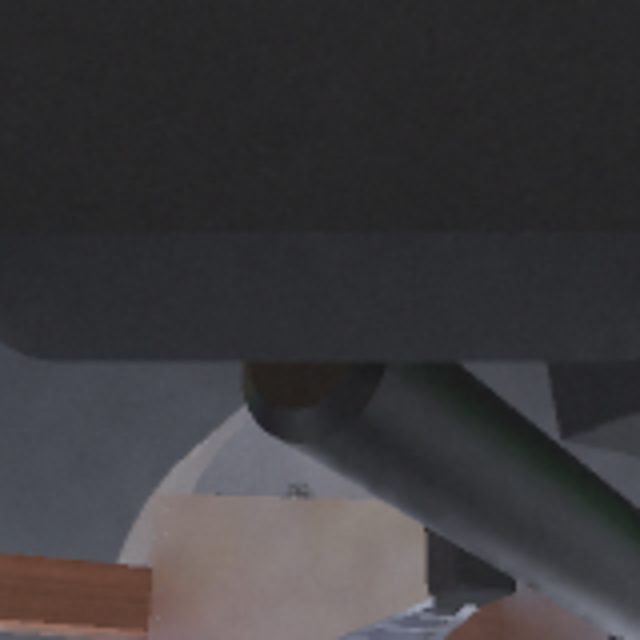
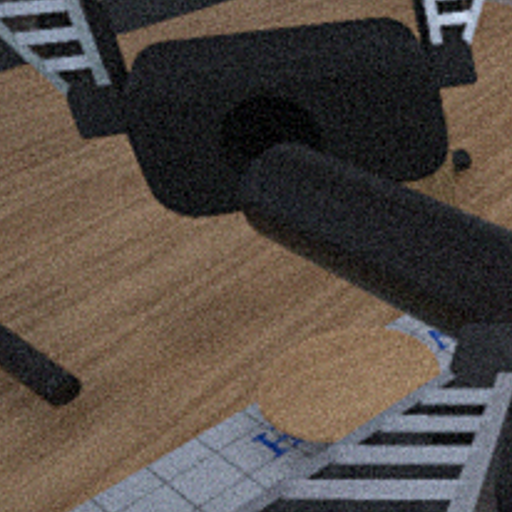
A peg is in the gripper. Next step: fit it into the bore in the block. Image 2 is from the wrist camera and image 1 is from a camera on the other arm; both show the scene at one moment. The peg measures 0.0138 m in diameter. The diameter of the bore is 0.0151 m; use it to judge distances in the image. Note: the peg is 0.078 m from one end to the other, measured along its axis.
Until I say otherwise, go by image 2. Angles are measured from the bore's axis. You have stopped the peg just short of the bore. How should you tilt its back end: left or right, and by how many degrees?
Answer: Left, 29°
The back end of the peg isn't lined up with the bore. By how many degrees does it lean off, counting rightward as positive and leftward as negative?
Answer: +29°
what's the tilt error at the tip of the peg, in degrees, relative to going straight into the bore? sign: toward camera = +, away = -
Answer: -8°
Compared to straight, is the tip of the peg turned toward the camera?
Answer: No
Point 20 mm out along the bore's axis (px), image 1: (286, 326)
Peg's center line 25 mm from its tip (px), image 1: (438, 443)
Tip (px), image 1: (301, 348)
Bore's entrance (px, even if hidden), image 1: (277, 210)
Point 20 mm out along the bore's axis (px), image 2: (276, 198)
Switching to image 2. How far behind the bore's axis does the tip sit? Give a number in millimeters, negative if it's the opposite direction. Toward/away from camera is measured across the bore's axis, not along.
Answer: -1.7
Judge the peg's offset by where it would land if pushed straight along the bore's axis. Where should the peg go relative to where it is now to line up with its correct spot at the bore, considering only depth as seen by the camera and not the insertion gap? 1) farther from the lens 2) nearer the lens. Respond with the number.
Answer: 1
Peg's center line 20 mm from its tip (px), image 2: (371, 231)
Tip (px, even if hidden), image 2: (282, 189)
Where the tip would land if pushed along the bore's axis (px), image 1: (294, 231)
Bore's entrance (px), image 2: (272, 142)
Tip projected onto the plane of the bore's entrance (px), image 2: (278, 132)
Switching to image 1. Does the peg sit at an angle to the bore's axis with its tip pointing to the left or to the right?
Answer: Left
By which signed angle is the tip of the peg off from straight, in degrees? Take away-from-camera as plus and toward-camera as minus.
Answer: +4°
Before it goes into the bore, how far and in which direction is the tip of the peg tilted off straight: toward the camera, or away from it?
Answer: 4° away from the camera
